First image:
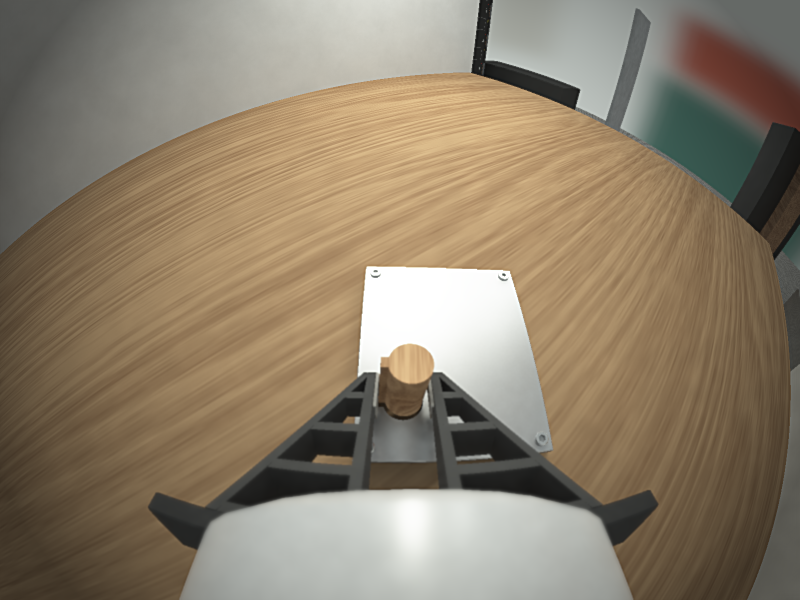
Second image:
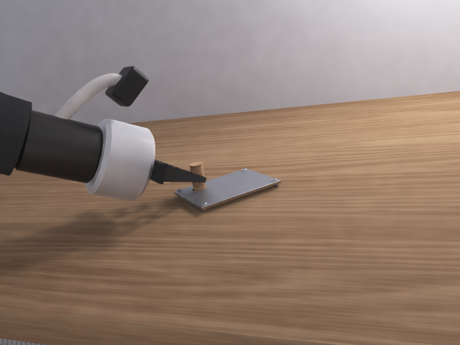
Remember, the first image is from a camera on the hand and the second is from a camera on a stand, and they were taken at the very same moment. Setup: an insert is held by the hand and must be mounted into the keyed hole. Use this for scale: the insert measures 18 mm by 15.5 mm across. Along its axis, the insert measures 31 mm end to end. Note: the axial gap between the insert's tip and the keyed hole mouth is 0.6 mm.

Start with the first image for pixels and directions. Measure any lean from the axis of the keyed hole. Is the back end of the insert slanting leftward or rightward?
It slants rightward.
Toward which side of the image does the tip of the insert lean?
Left
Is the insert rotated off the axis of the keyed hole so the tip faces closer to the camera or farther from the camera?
Closer
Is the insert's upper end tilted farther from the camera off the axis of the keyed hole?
Yes
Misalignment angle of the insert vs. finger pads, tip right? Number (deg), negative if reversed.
-4
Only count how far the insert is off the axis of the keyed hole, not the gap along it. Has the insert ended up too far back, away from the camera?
Yes
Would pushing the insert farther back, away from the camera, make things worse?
Yes
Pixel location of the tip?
(403, 398)
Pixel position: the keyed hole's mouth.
(402, 401)
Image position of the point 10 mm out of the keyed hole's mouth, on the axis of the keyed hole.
(403, 391)
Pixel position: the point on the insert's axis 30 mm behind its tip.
(411, 363)
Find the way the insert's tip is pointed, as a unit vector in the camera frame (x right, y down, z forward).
[-0.07, 0.65, 0.75]
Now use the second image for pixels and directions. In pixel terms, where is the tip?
(199, 187)
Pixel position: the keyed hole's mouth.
(199, 188)
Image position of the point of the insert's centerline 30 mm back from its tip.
(196, 164)
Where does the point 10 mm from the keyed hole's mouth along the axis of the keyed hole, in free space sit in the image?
(197, 180)
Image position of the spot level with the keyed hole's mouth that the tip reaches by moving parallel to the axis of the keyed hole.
(199, 188)
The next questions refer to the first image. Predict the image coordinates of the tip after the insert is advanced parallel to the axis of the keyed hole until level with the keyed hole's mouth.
(403, 399)
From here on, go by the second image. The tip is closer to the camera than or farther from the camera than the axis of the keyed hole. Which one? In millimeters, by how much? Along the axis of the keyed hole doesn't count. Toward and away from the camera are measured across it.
0.0 mm
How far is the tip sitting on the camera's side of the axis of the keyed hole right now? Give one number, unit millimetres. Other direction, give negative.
0.0
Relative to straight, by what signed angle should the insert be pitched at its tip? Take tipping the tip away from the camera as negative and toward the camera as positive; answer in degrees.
+2°
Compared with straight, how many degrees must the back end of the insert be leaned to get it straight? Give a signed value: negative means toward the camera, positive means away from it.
+2°
